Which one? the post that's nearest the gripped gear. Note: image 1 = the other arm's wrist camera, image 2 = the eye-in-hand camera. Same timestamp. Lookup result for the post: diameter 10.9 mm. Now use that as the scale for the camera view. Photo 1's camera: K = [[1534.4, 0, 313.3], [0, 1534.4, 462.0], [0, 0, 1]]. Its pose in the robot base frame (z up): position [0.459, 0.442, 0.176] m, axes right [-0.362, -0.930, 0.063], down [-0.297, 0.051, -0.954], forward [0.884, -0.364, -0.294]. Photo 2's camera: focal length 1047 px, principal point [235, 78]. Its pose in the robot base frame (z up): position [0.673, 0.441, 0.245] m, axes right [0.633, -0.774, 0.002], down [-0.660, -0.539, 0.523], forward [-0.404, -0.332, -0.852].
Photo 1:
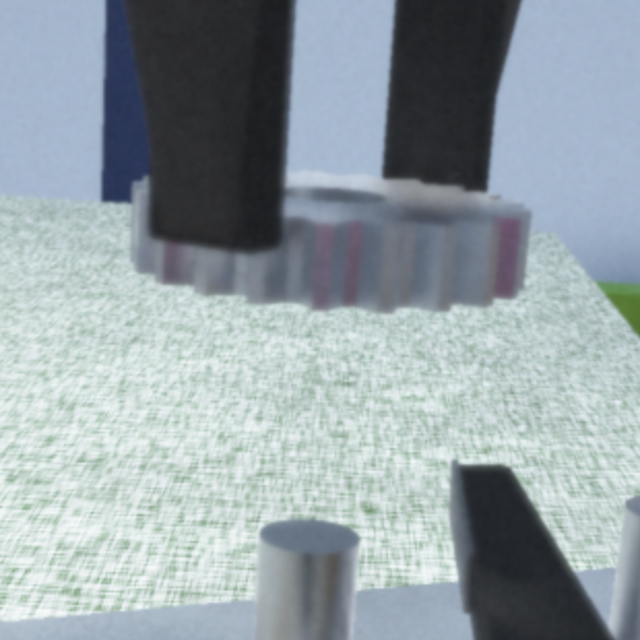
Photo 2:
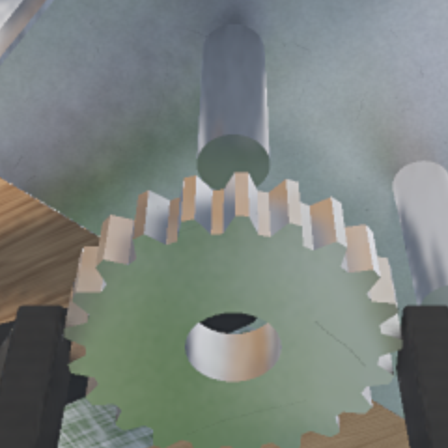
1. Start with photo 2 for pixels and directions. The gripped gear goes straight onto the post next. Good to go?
Yes. It's lined up and straight, so slide it straight on.
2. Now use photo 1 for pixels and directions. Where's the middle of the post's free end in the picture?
[309, 535]
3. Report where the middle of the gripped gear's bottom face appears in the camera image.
[327, 271]
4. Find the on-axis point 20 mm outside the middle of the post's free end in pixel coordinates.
[321, 354]
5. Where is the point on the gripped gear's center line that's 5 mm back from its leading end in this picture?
[330, 222]
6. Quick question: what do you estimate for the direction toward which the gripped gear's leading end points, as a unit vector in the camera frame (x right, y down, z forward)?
[-0.06, 0.95, 0.29]
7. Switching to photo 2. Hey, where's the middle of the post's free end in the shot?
[233, 164]
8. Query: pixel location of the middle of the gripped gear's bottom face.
[233, 301]
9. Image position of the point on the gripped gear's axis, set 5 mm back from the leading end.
[233, 330]
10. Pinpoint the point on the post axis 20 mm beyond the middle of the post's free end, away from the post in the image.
[233, 254]
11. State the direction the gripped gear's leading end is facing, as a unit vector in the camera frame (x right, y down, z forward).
[0.00, -0.52, 0.85]
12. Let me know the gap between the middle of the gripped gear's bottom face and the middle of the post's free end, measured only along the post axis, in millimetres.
28.6 mm
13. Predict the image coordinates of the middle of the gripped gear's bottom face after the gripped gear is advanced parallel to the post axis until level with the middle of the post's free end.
[233, 164]
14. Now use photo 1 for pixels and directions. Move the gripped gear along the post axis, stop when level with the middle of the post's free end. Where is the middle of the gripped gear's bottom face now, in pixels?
[309, 535]
